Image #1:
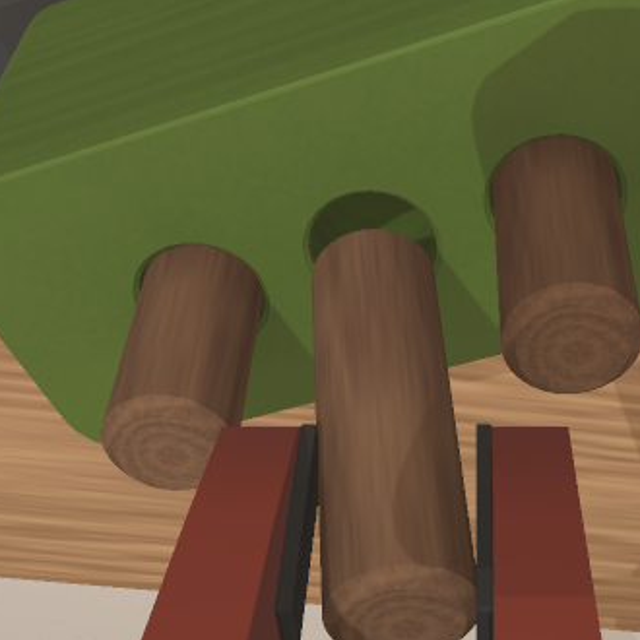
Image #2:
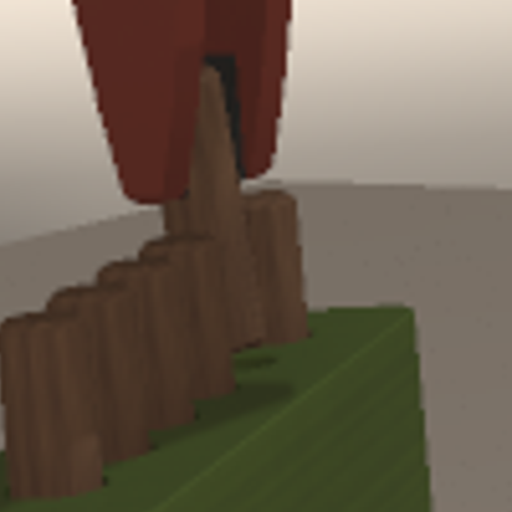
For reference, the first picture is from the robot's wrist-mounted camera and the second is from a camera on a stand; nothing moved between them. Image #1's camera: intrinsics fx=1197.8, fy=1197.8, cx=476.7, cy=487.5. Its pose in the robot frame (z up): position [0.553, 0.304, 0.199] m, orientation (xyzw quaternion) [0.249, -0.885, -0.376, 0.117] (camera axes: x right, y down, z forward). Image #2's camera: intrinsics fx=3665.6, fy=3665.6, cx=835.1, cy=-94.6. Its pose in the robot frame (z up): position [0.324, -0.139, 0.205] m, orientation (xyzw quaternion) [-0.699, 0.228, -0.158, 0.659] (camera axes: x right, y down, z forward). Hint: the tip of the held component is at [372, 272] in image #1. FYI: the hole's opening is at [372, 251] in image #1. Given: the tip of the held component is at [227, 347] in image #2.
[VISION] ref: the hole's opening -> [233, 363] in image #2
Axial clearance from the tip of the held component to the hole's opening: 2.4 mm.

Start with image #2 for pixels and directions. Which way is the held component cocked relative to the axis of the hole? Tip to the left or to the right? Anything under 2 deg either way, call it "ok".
Right
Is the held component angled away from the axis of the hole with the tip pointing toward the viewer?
No
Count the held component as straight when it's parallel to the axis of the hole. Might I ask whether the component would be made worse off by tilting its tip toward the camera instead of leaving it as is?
No
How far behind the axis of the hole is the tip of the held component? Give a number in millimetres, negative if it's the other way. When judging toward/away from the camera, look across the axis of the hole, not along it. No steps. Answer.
0
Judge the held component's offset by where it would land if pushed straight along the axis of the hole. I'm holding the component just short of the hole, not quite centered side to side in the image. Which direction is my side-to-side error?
Leftward.
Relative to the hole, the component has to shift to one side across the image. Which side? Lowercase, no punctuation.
right
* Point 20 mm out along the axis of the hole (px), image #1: [363, 387]
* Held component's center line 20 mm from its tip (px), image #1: [385, 417]
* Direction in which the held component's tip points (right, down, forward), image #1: [-0.11, -0.74, 0.66]
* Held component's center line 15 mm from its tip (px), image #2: [209, 250]
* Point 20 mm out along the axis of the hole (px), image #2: [220, 230]
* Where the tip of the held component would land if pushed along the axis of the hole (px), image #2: [228, 363]
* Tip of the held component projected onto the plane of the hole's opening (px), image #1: [373, 257]
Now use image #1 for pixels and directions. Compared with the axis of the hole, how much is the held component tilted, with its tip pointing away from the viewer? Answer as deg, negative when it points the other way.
-1
